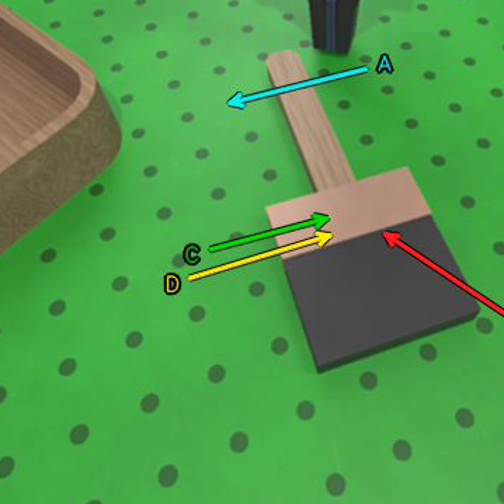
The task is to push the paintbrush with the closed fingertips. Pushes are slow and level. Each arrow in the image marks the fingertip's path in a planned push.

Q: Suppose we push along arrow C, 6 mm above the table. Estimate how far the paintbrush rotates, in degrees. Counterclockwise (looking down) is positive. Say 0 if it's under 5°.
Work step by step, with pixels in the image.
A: The push goes from (210, 249) to (326, 218).
In the image, it goes mostly right.
The center of mass is at (344, 211).
The push's line passes through the center of mass.
Pushing right, through the center of mass, slides it with almost no turn.
Answer: 0
